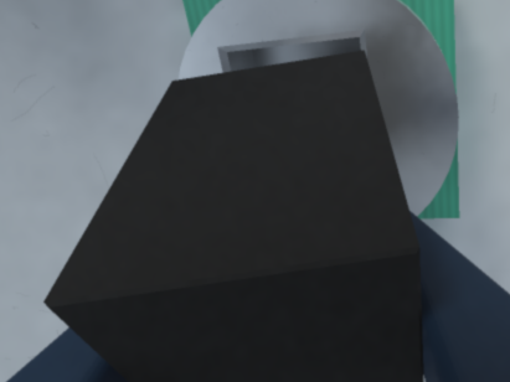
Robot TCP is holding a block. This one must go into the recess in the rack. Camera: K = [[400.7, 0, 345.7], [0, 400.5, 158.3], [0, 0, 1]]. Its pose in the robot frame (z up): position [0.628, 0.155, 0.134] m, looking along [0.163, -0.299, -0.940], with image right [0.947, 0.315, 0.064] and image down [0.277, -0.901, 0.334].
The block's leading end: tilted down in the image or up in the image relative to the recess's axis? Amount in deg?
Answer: 16.6 deg up
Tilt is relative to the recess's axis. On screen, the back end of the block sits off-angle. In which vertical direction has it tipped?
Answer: Down
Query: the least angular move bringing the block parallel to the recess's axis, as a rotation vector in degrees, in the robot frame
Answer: [-11, -18, -4]
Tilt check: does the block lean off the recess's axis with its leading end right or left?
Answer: Left
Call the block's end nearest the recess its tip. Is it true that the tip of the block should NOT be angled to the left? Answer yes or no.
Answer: yes
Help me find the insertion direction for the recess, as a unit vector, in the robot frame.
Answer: [0.21, 0.10, -0.97]
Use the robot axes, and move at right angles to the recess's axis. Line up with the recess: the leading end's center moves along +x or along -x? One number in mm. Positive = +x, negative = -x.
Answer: -4.8
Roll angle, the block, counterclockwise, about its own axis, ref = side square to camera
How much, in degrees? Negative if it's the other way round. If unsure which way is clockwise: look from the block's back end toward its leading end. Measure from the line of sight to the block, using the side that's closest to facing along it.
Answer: 15.5
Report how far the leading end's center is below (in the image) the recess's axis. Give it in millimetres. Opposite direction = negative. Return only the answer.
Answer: -0.8
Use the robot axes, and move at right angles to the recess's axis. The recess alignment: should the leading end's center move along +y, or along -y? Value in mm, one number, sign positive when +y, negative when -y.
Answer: -2.4
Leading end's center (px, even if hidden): (289, 142)
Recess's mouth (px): (300, 113)
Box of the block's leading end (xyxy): [175, 51, 378, 212]
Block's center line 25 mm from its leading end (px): (284, 222)
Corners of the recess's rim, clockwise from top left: (224, 52), (358, 37), (372, 172), (251, 177)
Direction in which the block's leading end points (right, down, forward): [-0.08, -0.61, 0.79]
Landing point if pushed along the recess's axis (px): (318, 111)
